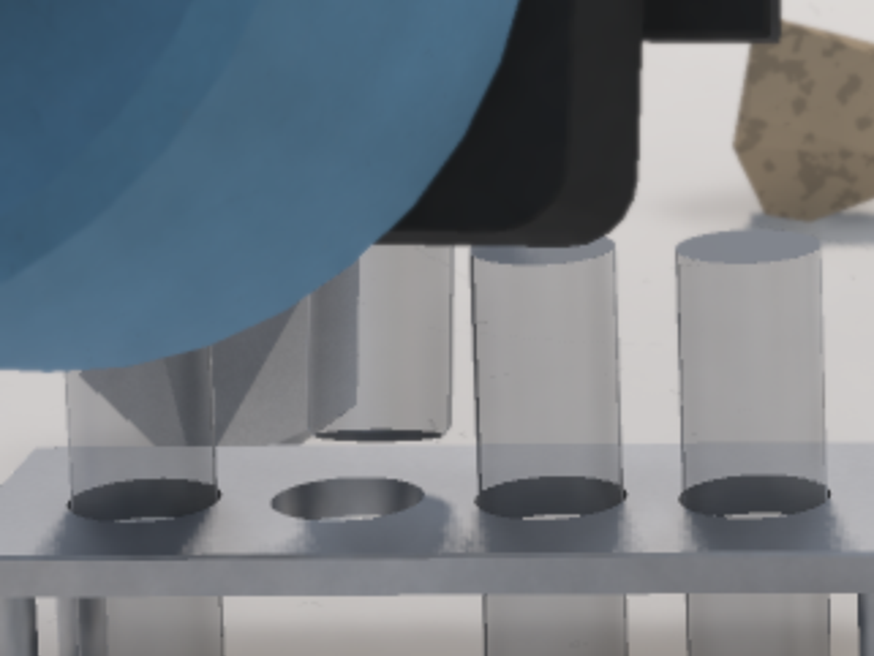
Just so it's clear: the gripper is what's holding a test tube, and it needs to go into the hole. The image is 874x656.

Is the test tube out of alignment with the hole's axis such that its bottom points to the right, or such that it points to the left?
Left
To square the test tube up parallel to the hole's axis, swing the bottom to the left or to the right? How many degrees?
Right, 3.1°
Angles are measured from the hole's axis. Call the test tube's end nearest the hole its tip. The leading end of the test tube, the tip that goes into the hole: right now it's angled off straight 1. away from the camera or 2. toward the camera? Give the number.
2
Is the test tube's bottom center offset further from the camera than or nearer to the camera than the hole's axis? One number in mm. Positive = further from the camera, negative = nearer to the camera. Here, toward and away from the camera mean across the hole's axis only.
-1
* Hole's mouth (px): [347, 498]
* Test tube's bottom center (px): [379, 435]
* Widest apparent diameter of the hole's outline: 154 px
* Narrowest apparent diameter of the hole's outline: 43 px
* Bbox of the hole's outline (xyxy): [270, 477, 424, 520]
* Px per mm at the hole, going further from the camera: 2.9
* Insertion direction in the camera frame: [0.01, 0.99, 0.16]
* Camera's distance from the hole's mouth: 46.6 cm
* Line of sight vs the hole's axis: 73.7°
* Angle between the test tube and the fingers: 84.2°
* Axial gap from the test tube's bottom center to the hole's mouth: 6 mm
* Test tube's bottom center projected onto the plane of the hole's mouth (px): [381, 498]
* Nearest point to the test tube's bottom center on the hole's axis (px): [345, 435]
